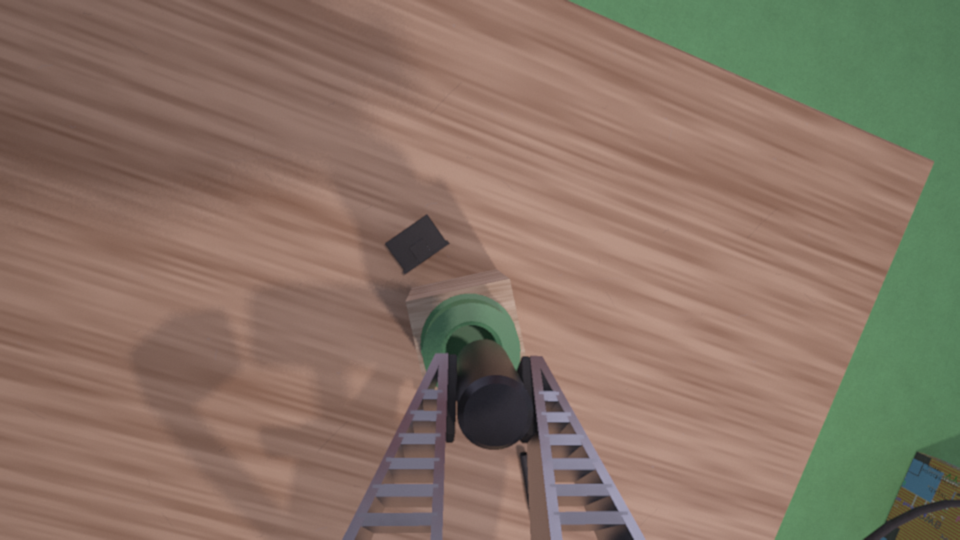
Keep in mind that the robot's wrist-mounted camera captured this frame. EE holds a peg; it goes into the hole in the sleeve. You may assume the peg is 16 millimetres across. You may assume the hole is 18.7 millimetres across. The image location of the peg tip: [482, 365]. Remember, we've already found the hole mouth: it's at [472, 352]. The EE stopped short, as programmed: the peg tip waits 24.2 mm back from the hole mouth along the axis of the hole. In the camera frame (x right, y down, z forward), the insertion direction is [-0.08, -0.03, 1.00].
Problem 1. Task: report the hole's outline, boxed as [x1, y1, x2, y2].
[445, 325, 498, 378]
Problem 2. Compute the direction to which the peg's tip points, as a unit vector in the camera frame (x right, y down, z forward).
[-0.08, -0.06, 1.00]
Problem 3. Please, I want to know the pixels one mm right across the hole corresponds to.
2.9
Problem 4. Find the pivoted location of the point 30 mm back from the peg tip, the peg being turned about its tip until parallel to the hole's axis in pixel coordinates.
[492, 395]
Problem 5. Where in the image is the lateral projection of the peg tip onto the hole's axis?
[476, 368]
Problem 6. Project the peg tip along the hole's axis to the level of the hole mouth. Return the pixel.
[477, 349]
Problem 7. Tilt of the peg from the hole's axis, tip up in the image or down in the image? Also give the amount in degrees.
Up, 2.0°
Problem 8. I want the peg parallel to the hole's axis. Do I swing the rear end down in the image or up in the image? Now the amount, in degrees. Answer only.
Up, 2.0°
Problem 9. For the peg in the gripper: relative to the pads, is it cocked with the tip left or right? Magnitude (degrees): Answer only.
Right, 0.3°
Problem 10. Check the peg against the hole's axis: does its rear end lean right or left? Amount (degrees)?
Left, 0.3°
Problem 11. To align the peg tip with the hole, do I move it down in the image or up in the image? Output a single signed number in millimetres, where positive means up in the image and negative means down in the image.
-0.9
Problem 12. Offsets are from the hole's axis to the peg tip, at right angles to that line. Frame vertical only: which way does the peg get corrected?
Toward the bottom
